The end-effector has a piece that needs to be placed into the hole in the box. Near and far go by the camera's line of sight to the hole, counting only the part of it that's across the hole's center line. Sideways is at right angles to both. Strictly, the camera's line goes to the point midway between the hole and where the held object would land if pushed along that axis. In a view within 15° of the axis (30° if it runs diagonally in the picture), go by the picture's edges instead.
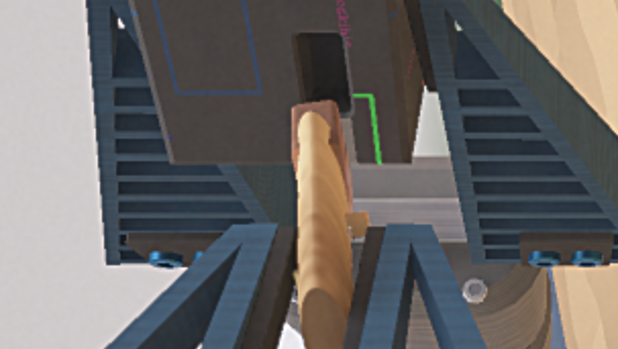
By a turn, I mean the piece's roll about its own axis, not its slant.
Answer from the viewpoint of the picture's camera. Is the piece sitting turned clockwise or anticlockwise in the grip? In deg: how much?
anticlockwise, 3 deg
